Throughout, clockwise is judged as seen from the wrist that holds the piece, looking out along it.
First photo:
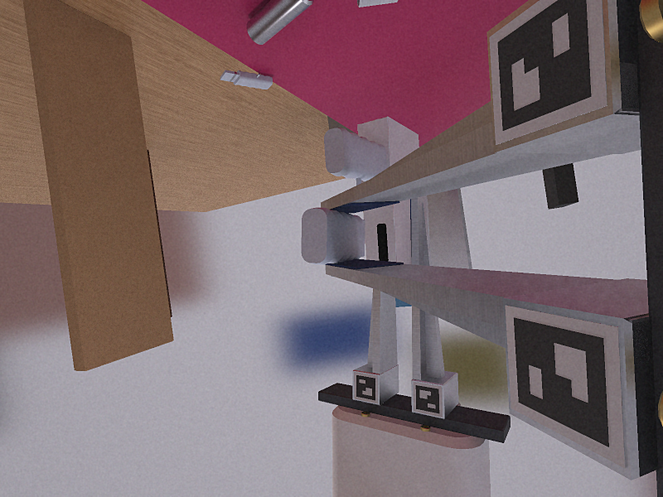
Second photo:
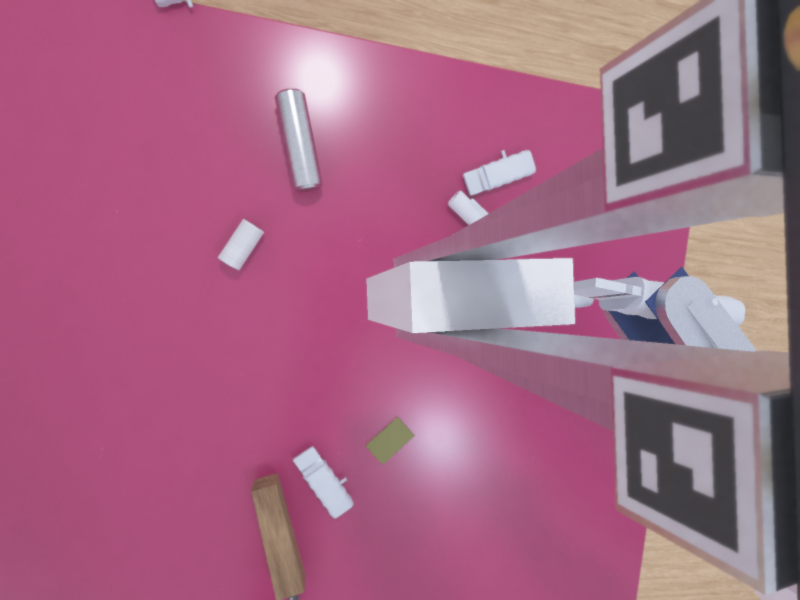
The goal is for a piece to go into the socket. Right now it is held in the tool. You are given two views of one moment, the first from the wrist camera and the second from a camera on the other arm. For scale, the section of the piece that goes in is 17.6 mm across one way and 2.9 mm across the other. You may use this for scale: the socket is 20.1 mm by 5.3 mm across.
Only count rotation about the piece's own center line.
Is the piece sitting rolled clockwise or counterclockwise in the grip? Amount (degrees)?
4° clockwise
